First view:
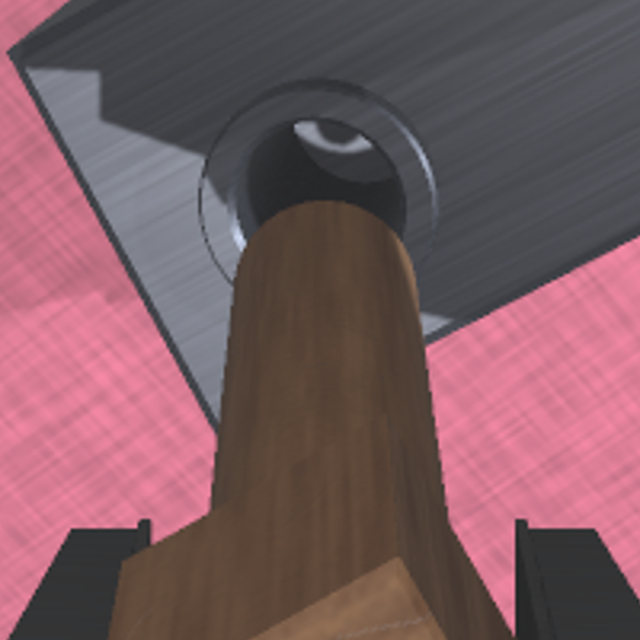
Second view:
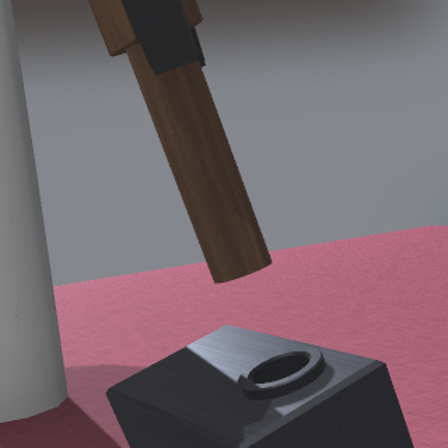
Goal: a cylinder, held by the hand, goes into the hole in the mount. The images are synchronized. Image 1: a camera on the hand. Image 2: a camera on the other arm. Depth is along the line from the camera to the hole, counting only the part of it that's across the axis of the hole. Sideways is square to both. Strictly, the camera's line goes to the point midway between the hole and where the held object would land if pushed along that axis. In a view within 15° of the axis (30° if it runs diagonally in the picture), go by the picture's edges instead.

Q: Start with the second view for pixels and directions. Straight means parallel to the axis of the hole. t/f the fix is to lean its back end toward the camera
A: true
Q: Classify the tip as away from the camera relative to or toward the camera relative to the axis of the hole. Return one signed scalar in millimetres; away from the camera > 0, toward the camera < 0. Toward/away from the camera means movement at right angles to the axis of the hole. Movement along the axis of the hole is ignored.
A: 4.3
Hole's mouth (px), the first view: (316, 206)
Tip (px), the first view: (324, 291)
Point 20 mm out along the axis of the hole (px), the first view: (284, 272)
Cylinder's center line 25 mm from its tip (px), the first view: (326, 400)
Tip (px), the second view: (243, 272)
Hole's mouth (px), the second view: (279, 367)
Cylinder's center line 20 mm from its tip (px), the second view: (215, 196)
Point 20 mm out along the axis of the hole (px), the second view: (252, 296)
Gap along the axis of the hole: 25.5 mm
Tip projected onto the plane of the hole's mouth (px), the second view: (277, 361)
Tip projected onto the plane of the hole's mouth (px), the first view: (360, 205)
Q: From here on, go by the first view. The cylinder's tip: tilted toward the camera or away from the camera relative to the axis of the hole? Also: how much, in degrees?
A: 4 degrees away
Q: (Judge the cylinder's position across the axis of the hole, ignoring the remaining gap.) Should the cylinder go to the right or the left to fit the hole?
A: It should go to the left.
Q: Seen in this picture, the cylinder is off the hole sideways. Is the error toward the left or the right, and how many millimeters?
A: Toward the right, 3.8 mm
